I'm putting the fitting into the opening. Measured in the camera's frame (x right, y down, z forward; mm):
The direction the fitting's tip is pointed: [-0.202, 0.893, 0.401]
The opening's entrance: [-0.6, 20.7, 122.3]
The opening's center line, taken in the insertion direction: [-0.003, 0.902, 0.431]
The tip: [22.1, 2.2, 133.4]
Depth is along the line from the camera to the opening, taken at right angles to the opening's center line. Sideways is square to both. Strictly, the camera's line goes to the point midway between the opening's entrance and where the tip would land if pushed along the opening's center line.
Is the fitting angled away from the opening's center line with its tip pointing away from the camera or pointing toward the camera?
toward

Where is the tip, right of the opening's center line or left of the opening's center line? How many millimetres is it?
right, 21 mm

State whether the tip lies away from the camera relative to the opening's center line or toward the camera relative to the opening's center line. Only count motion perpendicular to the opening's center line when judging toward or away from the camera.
away

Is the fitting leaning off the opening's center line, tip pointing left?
yes
